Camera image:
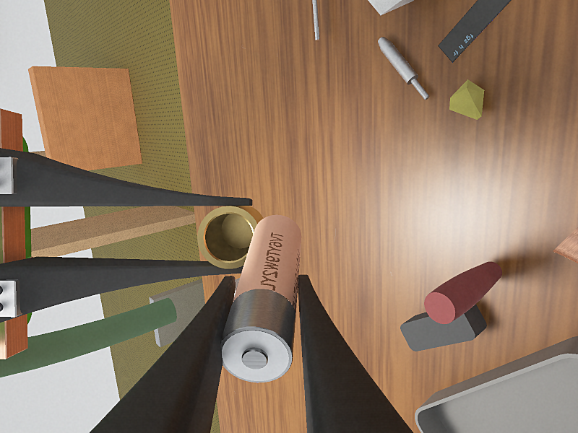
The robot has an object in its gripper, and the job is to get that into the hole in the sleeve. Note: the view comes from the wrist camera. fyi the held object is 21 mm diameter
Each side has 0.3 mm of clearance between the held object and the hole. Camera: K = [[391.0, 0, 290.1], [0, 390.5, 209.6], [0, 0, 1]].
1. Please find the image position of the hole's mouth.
(228, 237)
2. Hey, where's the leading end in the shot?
(277, 235)
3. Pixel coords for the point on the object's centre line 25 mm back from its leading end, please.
(271, 267)
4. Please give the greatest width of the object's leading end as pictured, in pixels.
47
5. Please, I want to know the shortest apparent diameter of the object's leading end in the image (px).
41
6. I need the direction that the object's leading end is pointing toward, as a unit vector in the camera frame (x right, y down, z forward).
[0.06, -0.42, 0.90]
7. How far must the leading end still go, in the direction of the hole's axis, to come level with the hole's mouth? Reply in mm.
Hard to tell when looking along the axis: roughly 0 to 12 mm. A side view would settle it.
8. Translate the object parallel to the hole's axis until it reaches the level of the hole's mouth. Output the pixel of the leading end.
(277, 234)
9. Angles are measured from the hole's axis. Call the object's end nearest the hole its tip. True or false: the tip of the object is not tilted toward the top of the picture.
False
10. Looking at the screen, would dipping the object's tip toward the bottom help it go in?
Yes
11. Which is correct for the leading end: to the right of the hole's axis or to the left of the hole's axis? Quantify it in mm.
22.0 mm right
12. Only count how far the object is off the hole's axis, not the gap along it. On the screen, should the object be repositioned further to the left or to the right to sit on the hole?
It should be repositioned further to the left.
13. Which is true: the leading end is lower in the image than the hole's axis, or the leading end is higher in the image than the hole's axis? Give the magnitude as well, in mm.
1.1 mm higher
